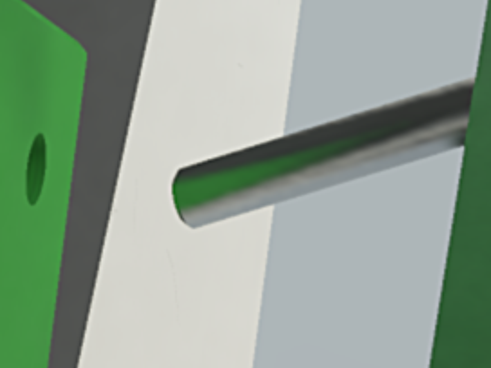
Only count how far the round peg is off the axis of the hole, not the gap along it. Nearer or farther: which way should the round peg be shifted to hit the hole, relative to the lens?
Nearer
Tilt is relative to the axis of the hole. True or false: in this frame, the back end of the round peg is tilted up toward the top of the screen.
True
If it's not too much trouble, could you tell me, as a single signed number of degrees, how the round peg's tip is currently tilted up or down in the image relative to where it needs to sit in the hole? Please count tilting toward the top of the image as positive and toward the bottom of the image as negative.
-18°
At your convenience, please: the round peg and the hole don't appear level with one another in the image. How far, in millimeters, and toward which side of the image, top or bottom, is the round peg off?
Toward the bottom, 2.0 mm
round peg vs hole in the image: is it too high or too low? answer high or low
low
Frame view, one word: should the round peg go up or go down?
up
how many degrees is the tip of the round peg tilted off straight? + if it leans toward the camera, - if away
-12°
